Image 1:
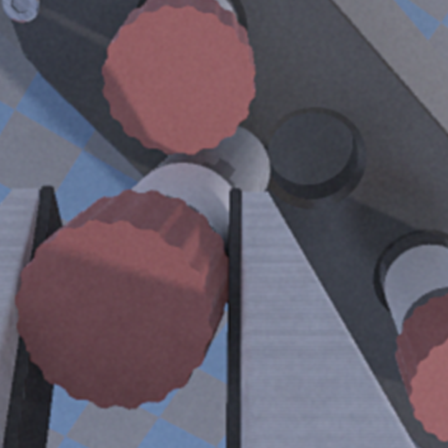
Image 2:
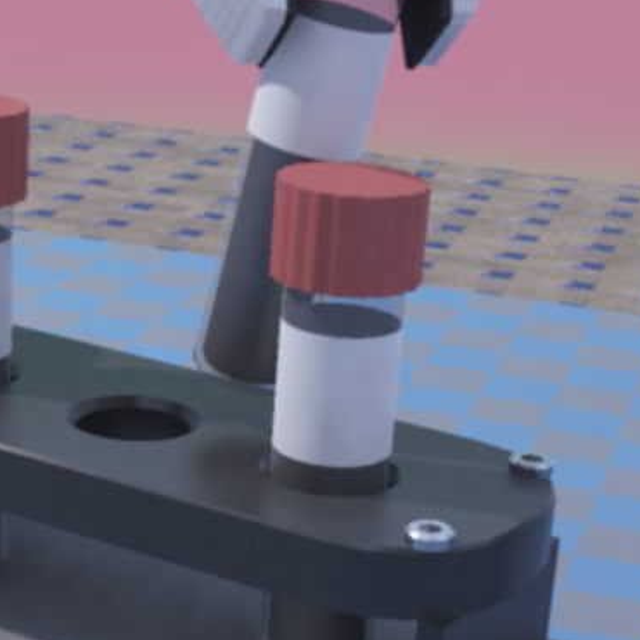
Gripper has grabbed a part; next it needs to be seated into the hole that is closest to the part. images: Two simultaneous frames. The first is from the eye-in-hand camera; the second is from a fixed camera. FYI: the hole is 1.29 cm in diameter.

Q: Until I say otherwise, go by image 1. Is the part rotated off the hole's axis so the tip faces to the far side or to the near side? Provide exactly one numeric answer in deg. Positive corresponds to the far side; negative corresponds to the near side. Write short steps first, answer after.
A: Tip at (224, 167)
50 mm back along its center line: (131, 292)
If it were straight, that would be at (222, 356)
The difference has a component of 70.3 px to the near side
At about 10.81 px/mm, that's 70.3 / 10.81 = 6.5 mm
Its back end leans asin(6.5 / 50) = 7° that way, so its tip points to the far side
Answer: 7
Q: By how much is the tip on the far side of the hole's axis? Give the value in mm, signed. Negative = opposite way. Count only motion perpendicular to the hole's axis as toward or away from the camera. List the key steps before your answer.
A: Image 1: tip at (224, 167), hole at (313, 159)
Image 2: tip at (244, 373), hole at (133, 417)
Let g be the gap along the axis, d the offset away from image 1's camera, and s the offset to the right in image 1
s ≈ -12.2 mm
In image 1 it looks -2.1 mm out along the axis: 0.32 g + 0.94 d + 0.14 s = -2.1
In image 2 it looks 5.5 mm out along the axis: 0.94 g + 0.31 d - 0.13 s = 5.5
Solving: g = 4.8 mm, d = -2.1 mm
Answer: -2.1
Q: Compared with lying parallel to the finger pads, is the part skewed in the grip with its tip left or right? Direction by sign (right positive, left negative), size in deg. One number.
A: 9
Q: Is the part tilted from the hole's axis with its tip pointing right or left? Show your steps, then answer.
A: Tip at (224, 167)
50 mm back along its center line: (131, 292)
If it were straight, that would be at (222, 356)
The difference has a component of 80.4 px left
At about 12.09 px/mm, that's 80.4 / 12.09 = 6.7 mm
Its back end leans asin(6.7 / 50) = 8° that way, so its tip points right
Answer: Right
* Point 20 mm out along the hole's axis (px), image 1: (327, 210)
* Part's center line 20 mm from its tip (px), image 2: (288, 204)
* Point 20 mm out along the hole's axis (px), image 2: (141, 241)
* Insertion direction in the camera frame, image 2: [-0.06, 0.93, 0.36]
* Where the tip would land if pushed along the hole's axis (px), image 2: (241, 414)
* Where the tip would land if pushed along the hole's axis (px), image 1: (224, 156)
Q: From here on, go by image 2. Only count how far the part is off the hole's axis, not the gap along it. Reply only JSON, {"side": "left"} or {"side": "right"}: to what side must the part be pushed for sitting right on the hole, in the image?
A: {"side": "left"}
